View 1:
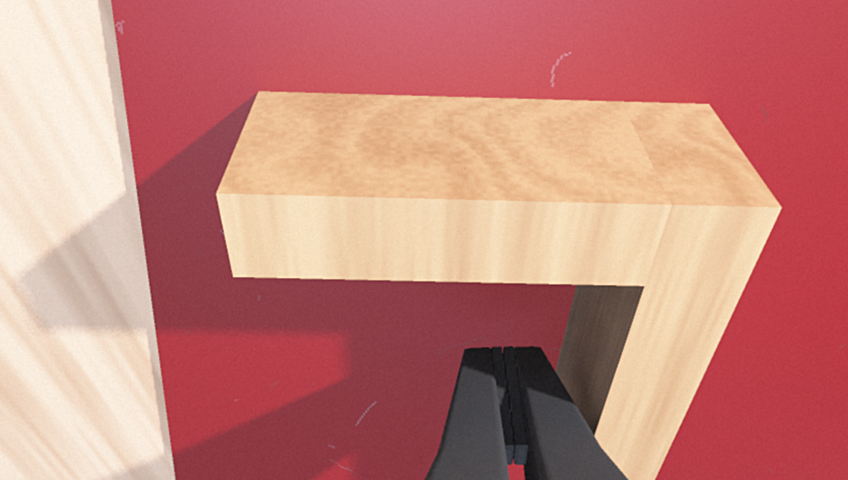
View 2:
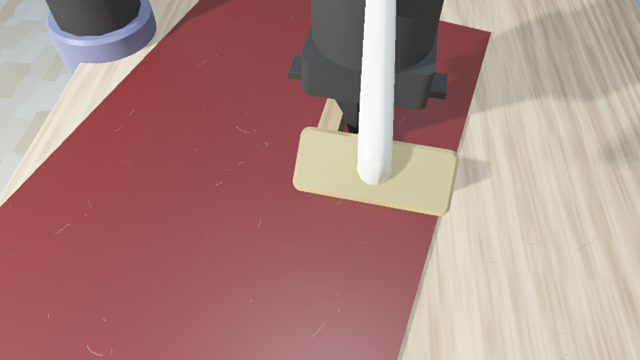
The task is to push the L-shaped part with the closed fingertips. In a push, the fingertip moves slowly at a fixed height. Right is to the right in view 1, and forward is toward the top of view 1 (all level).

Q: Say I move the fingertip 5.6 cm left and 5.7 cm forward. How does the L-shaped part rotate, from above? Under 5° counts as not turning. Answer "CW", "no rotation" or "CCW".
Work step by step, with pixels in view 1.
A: The push goes from [501, 354] to [141, 94].
In view 1, it goes mostly left.
The center of mass is at [555, 264]. Projected to the push's height, it's at [550, 241].
The push's line passes below the center of mass.
Pushing left, below the center of mass, turns it clockwise.
Answer: CW

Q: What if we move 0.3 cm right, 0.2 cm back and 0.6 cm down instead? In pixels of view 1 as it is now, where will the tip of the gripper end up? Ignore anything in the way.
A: [512, 338]

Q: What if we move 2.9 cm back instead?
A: [492, 439]
